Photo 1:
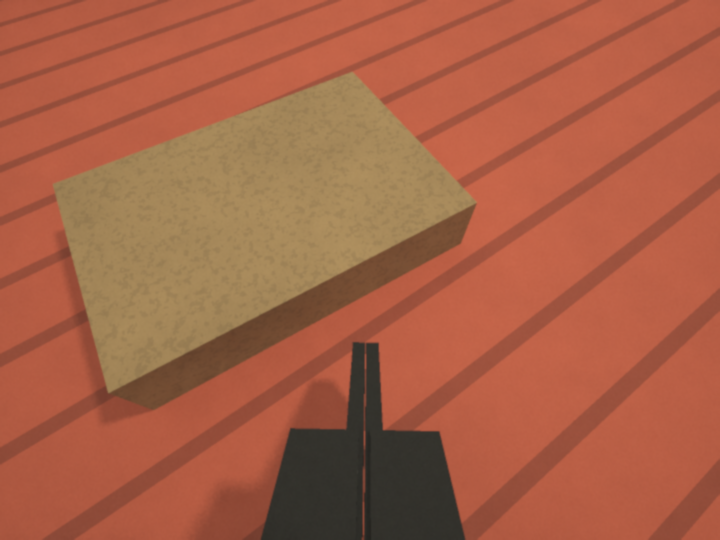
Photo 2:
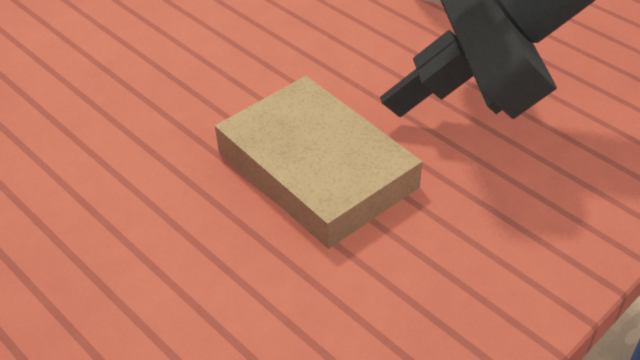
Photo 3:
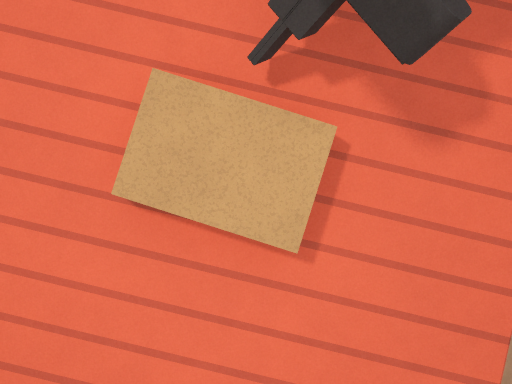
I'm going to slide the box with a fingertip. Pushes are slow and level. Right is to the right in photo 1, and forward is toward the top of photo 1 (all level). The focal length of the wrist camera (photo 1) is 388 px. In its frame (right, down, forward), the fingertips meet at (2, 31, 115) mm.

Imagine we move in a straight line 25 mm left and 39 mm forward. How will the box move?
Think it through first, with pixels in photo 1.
The push goes from (365, 374) to (293, 260).
In photo 1, it goes mostly up.
The center of mass is at (268, 215). Projected to the push's height, it's at (265, 208).
The push's line passes through the center of mass.
Pushing up, through the center of mass, slides it with almost no turn.
Answer: It slides along with almost no turn.
